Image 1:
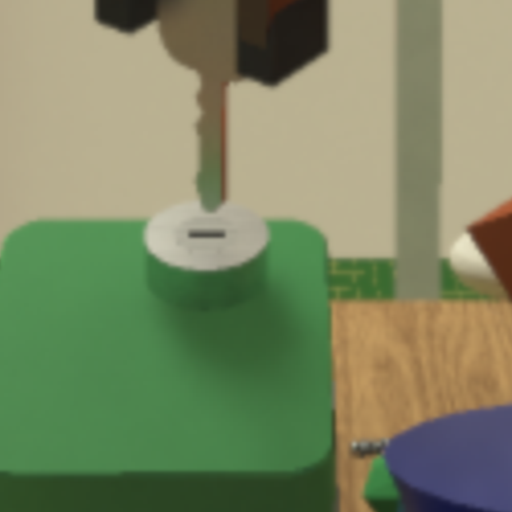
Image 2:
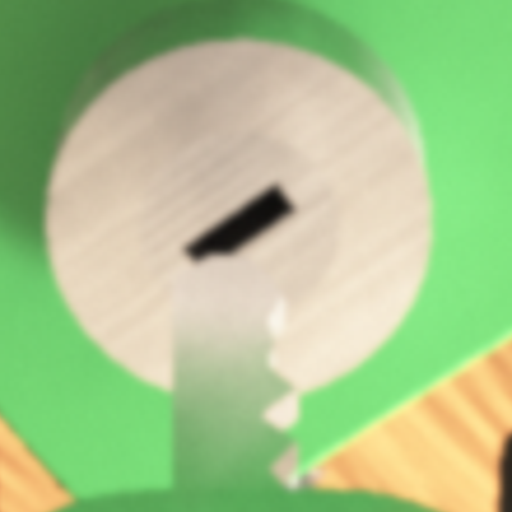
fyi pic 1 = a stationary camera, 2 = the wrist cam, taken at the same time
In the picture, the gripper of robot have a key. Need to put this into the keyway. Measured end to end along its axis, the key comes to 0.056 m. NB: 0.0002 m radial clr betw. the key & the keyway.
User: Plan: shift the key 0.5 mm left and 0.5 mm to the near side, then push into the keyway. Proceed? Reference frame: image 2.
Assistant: No. That move goes the wrong way. Swing the key's tail end 2° to the near side, pivoting on its tip. Twist it 36° counterclockwise, as seen from its tail end. Shift the key 0.5 mm right and 0.5 mm to the near side. Then guide it straight in.
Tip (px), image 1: (210, 210)
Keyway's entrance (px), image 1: (206, 234)
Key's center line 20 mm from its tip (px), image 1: (210, 120)
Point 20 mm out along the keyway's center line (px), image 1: (206, 147)
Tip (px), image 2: (230, 269)
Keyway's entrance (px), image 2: (239, 228)
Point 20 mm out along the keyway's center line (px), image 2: (237, 358)
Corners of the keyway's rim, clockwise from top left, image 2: (180, 247), (276, 181), (297, 209), (203, 275)
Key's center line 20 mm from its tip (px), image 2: (236, 418)
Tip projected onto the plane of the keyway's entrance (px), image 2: (230, 236)
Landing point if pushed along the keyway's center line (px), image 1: (210, 234)
